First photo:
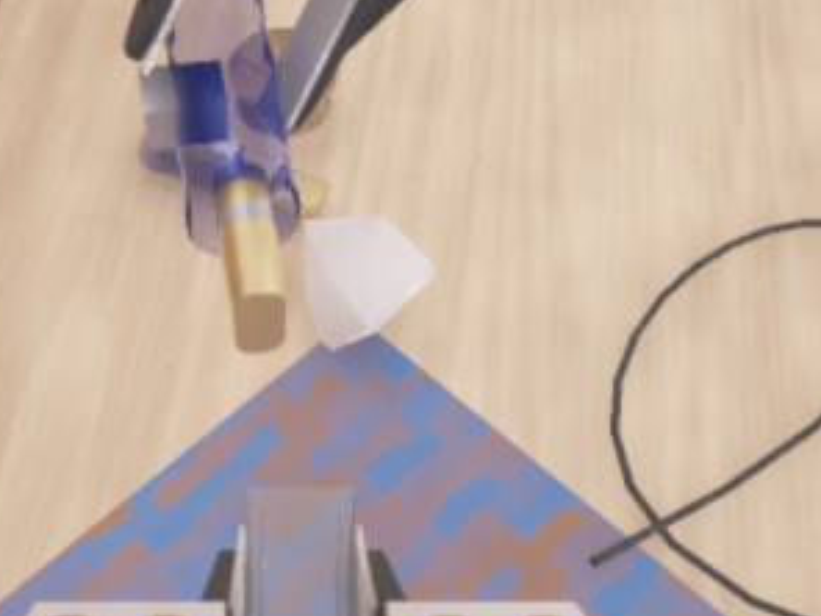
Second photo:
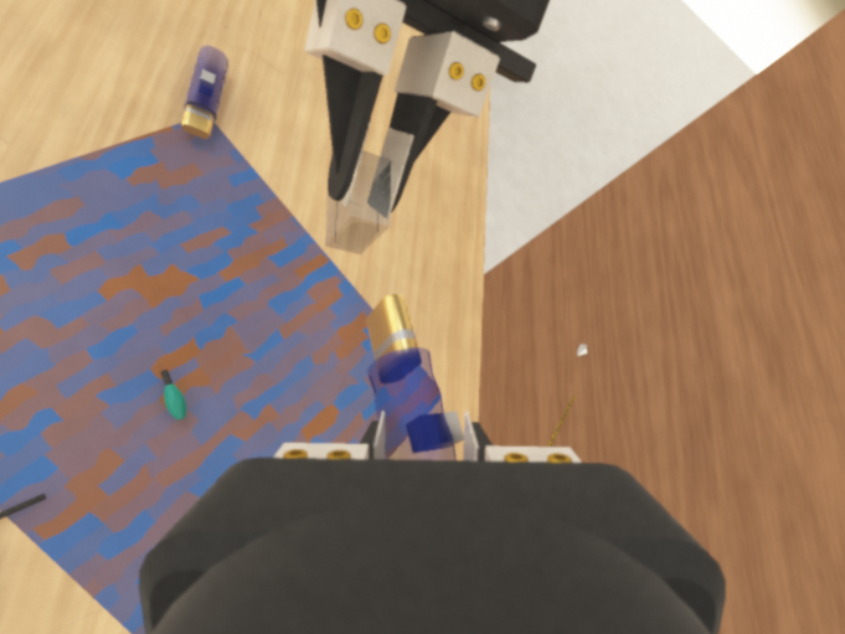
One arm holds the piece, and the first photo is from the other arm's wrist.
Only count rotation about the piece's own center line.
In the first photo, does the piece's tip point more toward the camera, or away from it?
toward
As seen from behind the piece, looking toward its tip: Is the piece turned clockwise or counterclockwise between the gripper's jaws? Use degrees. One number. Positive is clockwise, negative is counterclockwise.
29
